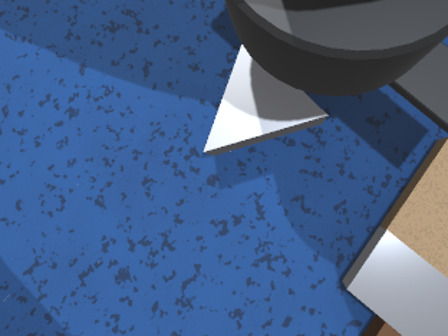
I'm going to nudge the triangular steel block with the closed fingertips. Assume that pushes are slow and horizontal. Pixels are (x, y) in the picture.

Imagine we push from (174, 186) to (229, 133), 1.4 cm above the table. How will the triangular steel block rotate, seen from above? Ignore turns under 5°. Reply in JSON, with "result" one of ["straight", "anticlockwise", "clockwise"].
{"result": "straight"}
